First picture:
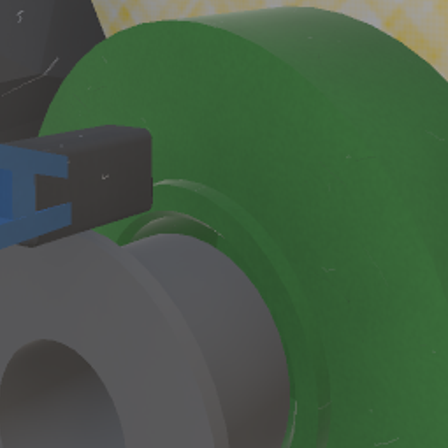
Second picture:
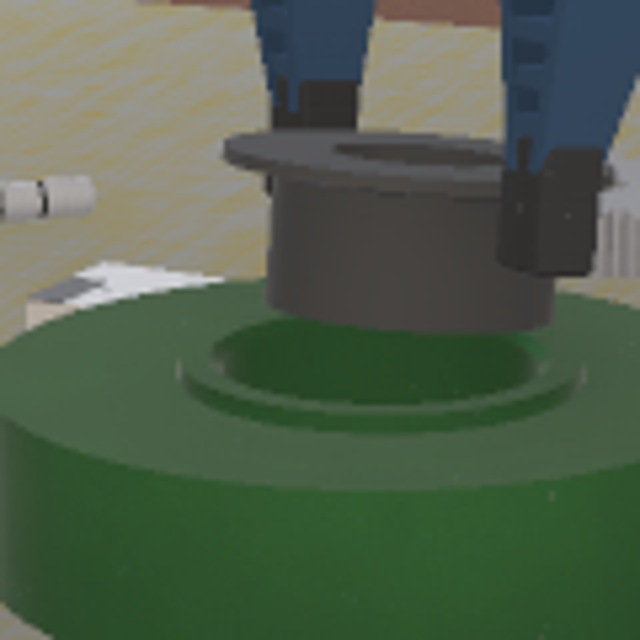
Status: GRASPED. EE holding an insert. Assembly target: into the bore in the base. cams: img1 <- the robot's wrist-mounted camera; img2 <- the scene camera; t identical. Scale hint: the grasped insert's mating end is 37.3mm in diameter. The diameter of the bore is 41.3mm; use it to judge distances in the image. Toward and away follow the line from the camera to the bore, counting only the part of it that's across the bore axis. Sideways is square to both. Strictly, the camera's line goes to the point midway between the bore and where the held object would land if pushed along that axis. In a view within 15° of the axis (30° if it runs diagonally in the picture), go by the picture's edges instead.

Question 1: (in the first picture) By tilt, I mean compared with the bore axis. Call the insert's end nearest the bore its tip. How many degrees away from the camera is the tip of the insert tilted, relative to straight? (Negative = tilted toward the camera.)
8°
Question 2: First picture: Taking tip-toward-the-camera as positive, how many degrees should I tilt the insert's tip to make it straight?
8 degrees
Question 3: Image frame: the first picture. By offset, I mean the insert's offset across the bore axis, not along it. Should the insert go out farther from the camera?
Yes
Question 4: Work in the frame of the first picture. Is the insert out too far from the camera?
No
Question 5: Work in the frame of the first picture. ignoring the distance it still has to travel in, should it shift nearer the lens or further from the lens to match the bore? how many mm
further from the lens, 5.7 mm
